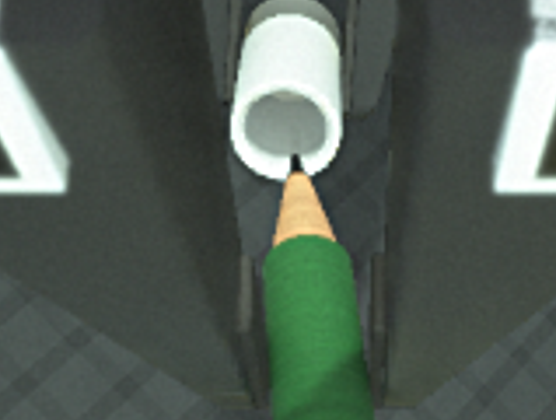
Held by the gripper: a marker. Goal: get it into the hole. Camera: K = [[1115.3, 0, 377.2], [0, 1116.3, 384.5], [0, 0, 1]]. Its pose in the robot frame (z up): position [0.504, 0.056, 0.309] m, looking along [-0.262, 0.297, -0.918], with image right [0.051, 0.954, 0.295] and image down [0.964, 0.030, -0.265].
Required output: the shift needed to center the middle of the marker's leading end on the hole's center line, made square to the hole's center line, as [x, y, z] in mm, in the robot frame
[-0.8, -2.4, 0.5]
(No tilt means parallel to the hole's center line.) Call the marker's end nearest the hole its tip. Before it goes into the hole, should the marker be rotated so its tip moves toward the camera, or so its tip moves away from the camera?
It should be rotated so its tip moves away from the camera.
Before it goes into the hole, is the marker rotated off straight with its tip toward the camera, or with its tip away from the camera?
It's rotated with its tip toward the camera.
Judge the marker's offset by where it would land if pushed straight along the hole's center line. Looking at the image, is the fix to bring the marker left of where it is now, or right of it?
The fix is to bring it left.
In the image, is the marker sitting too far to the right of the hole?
Yes
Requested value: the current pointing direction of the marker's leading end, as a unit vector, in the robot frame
[-0.87, 0.08, -0.49]
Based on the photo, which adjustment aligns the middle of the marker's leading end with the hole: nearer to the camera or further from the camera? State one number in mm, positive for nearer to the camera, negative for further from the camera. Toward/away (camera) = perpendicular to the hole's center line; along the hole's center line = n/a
1.1
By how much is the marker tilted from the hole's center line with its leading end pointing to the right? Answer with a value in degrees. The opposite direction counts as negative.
-6
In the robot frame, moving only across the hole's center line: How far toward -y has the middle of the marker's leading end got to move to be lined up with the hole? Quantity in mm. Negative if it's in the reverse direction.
2.4
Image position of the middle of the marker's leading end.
(295, 157)
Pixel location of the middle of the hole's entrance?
(285, 133)
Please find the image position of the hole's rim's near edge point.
(288, 94)
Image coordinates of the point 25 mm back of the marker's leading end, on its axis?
(303, 234)
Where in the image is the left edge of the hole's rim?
(243, 129)
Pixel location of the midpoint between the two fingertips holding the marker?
(318, 377)
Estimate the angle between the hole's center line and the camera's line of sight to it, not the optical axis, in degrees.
29
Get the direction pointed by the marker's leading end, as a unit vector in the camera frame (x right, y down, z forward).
[-0.11, -0.71, 0.70]
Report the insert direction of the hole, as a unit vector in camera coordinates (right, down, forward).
[-0.02, -0.66, 0.75]
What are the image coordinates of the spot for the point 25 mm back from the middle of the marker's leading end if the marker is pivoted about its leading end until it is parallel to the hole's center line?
(290, 227)
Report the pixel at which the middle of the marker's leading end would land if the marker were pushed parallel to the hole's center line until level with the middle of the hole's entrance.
(296, 138)
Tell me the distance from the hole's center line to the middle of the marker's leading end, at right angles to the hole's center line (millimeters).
2.6
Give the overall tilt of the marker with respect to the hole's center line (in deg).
7
